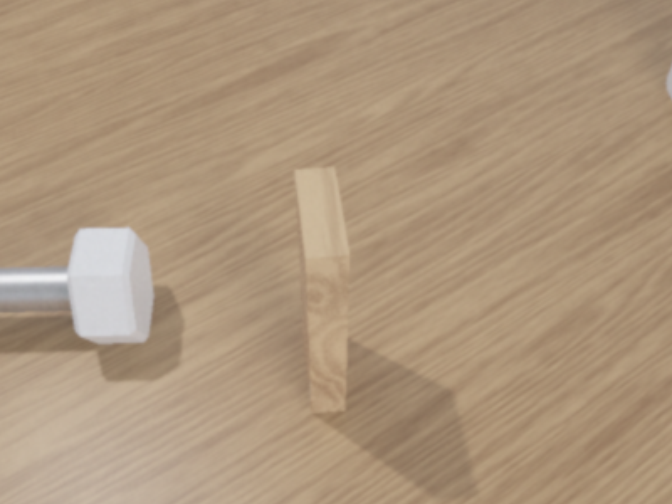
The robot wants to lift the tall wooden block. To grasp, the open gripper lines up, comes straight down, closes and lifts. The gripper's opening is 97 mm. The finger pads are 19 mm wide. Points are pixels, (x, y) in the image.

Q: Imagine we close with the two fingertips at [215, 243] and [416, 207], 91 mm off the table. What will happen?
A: It's held firmly, and lifts cleanly.
